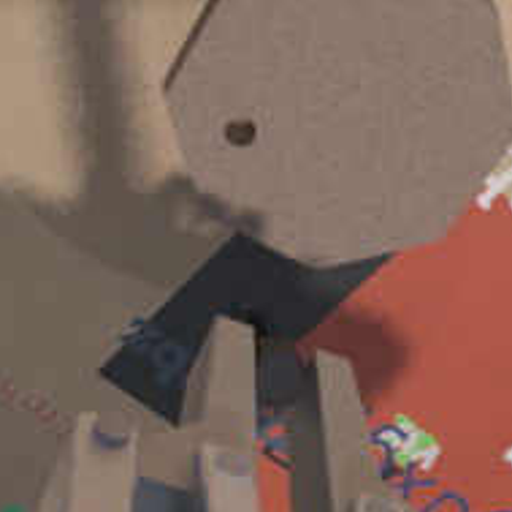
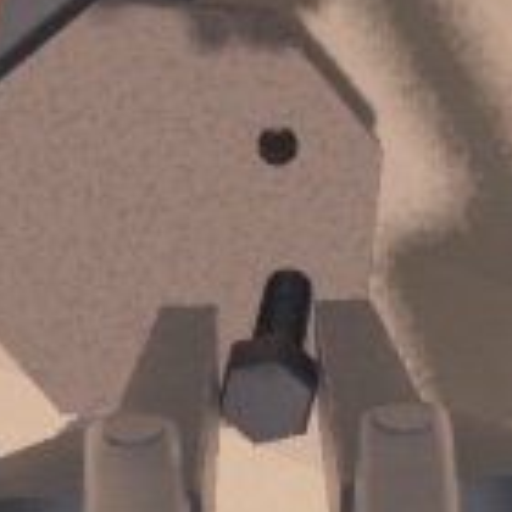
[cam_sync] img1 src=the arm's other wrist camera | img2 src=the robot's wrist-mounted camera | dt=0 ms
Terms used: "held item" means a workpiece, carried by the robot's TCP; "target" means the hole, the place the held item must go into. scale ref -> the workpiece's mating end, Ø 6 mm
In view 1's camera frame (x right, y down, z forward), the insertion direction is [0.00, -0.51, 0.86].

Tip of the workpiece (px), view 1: (247, 307)
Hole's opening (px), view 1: (240, 132)
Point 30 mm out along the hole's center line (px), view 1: (241, 192)
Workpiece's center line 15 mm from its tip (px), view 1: (265, 352)
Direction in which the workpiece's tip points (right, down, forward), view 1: [-0.17, -0.43, 0.89]
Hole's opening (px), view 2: (277, 145)
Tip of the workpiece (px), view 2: (289, 290)
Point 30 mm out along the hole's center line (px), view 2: (281, 187)
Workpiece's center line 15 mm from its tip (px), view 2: (275, 355)
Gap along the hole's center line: 74 mm
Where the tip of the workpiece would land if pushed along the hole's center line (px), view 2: (277, 152)
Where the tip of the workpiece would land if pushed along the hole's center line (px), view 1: (242, 127)
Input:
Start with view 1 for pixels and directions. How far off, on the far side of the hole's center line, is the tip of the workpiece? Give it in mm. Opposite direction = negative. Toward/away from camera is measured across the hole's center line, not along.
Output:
-1
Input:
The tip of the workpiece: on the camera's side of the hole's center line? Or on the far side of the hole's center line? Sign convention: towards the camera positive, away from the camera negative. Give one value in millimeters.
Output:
1
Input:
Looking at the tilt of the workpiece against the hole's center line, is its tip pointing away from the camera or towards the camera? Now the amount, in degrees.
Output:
5° away
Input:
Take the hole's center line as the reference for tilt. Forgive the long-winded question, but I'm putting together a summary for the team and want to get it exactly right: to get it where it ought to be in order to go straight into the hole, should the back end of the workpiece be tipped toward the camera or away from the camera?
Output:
Away
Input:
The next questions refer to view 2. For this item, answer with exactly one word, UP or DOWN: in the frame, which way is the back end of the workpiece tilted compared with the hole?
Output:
DOWN
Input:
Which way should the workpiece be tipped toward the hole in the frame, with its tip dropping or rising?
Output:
dropping
